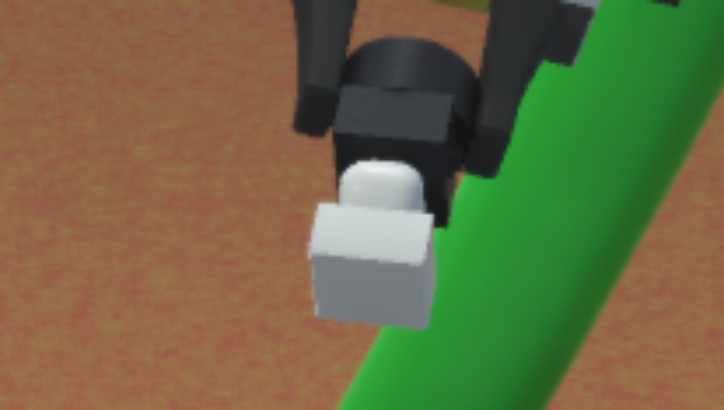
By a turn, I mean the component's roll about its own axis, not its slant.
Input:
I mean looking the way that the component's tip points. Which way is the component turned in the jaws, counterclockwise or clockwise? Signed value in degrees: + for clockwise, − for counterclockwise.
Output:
14
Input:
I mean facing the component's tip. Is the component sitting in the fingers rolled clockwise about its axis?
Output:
no
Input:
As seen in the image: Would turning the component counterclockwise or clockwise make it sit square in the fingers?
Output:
clockwise
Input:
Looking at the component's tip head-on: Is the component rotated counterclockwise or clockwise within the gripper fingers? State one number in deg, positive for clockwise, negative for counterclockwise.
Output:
-14
